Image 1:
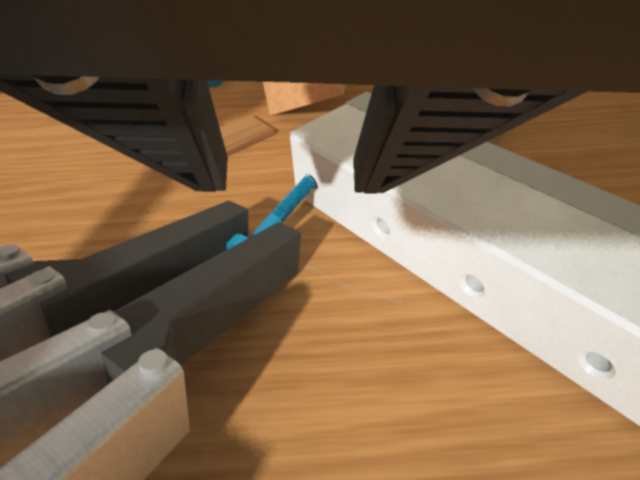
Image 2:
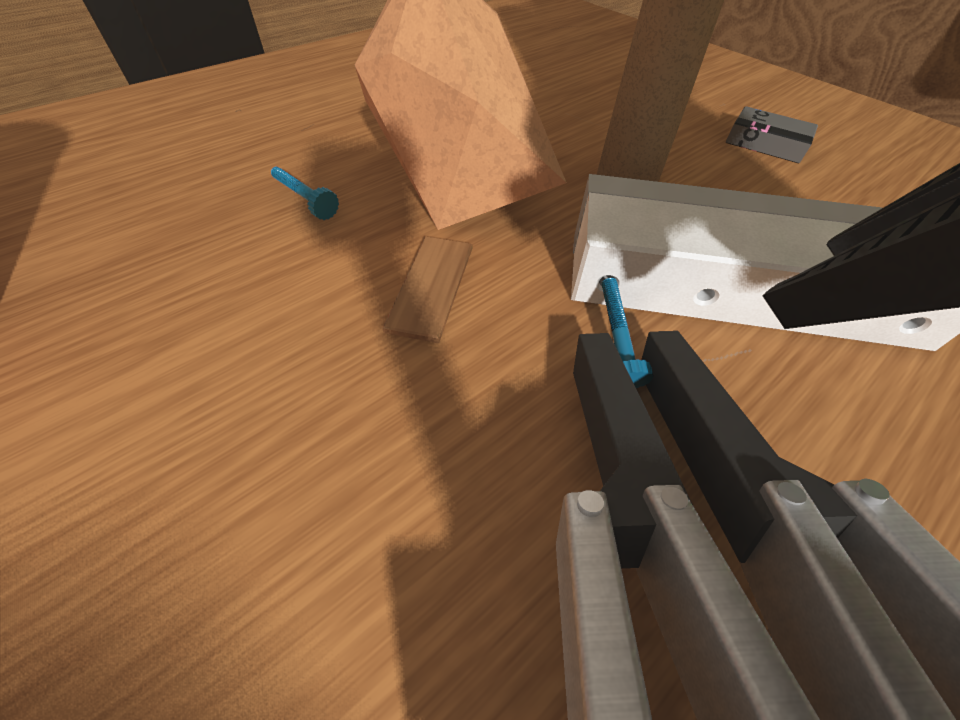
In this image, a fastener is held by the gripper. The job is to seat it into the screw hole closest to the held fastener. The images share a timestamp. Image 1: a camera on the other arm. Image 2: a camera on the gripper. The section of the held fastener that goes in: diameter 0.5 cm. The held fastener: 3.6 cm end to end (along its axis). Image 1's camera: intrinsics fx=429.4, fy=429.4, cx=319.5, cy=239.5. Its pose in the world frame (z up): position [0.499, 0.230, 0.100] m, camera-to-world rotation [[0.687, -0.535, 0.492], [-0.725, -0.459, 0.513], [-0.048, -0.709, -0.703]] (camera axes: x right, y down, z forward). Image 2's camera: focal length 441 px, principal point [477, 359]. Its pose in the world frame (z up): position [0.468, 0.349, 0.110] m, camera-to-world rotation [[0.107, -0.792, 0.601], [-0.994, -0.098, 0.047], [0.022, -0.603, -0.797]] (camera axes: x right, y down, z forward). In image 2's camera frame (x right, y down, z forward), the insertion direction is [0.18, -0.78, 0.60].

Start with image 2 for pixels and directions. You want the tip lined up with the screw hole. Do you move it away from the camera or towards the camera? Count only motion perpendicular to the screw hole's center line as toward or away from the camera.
away

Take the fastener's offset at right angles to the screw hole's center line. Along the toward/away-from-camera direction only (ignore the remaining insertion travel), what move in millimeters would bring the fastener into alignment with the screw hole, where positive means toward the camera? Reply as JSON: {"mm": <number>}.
{"mm": -1.3}

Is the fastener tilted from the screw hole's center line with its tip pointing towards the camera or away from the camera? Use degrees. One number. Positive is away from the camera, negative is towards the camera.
-11.7

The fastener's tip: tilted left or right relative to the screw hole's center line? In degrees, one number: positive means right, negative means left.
-10.0

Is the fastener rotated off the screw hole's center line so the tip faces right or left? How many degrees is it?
10.0 degrees left
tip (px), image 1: [309, 181]
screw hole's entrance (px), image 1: [311, 183]
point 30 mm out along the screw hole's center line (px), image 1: [238, 226]
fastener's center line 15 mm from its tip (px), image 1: [282, 211]
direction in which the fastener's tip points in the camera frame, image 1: [0.56, -0.70, 0.45]
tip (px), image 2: [608, 282]
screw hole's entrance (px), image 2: [607, 283]
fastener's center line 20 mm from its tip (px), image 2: [621, 334]
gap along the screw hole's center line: 0.7 mm
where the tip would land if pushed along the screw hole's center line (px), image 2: [608, 280]
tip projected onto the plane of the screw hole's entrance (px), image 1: [311, 180]

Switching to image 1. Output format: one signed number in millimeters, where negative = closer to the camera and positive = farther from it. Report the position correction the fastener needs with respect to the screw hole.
1.0

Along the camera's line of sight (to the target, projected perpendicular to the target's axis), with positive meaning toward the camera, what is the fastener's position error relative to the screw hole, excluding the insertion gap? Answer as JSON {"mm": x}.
{"mm": 1.0}
